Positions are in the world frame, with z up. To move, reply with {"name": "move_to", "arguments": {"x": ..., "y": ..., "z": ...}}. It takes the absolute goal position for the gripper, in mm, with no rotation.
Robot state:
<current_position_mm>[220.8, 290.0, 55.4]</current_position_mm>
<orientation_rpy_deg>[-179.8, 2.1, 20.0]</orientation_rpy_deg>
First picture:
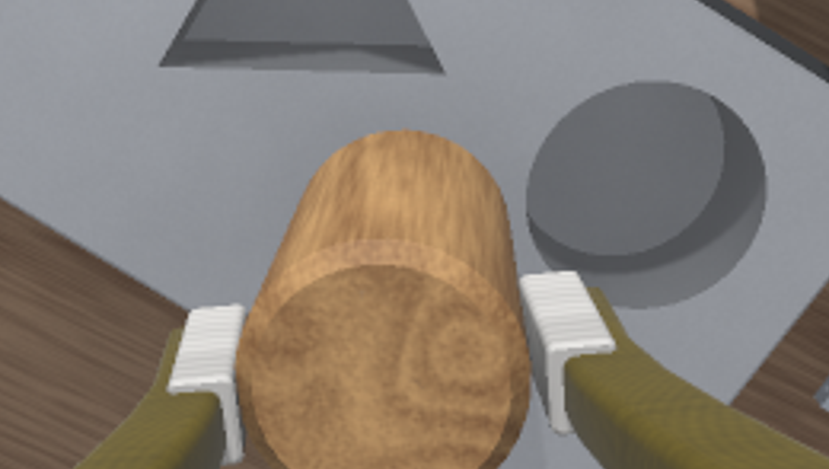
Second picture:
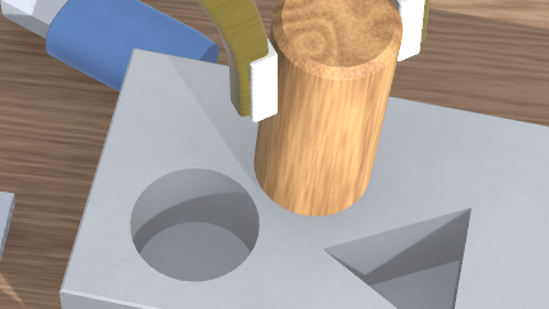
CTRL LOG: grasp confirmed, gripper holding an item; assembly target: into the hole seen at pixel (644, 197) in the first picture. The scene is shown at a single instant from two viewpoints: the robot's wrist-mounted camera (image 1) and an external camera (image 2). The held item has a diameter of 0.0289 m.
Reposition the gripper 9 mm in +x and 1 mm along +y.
{"name": "move_to", "arguments": {"x": 229.8, "y": 291.0, "z": 55.4}}
